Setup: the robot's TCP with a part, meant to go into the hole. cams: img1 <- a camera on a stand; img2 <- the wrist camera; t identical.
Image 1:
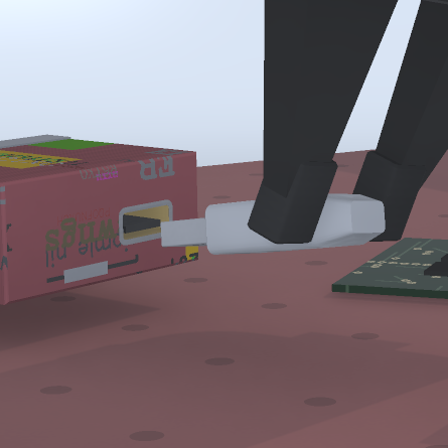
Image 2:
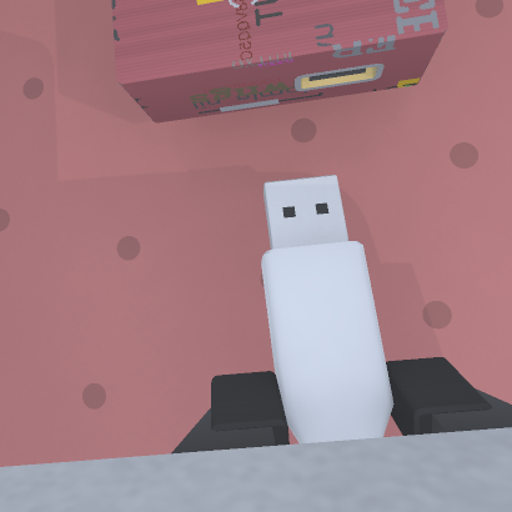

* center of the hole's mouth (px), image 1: (146, 222)
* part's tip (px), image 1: (182, 234)
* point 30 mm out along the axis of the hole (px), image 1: (265, 238)
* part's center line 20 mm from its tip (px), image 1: (267, 226)
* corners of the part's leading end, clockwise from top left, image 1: (159, 222), (203, 221), (204, 245), (160, 247)
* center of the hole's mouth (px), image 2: (338, 77)
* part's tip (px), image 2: (299, 183)
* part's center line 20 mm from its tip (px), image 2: (317, 301)
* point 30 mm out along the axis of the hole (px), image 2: (361, 251)
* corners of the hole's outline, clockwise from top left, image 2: (300, 77), (378, 65), (374, 78), (301, 89)
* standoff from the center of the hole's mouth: 18 mm
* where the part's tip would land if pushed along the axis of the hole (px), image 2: (287, 83)
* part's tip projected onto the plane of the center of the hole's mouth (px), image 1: (114, 224)

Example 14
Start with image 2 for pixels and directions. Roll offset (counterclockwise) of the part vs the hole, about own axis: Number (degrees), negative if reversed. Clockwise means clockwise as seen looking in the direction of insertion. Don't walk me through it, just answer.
-8

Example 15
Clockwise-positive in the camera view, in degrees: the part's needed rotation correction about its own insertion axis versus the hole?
-8°

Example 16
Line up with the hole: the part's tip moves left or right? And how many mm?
right, 9 mm

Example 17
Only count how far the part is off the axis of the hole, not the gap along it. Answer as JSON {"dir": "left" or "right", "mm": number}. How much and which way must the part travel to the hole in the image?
{"dir": "right", "mm": 9}

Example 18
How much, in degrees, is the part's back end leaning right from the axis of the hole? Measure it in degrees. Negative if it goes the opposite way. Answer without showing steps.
3

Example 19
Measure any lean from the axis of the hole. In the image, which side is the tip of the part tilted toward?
Left

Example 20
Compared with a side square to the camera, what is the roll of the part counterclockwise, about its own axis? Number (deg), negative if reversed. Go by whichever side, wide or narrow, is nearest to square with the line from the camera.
-9

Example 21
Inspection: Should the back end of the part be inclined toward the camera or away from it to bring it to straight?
The back end should be inclined 10° away from the camera.

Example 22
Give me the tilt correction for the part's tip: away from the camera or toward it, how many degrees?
Toward the camera, 10°
